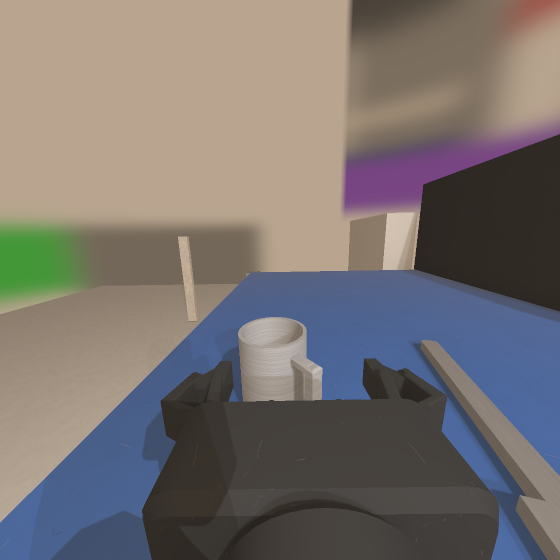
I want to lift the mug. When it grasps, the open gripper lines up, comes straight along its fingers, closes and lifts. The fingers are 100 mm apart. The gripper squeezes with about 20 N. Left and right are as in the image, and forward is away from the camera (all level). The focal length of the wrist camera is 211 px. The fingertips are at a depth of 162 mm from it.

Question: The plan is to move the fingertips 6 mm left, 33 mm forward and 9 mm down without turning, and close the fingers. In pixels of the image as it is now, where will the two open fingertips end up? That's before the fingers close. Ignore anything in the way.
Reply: [234, 359] and [342, 357]

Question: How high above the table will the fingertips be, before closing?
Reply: 77 mm

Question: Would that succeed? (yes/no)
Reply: yes

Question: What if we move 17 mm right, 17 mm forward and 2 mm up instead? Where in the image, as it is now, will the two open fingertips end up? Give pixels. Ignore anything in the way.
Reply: [256, 357] and [375, 355]

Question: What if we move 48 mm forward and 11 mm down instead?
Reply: [243, 352] and [343, 350]

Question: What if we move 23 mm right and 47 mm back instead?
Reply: [255, 428] and [437, 425]

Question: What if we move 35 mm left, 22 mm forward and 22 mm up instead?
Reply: [195, 334] and [313, 332]
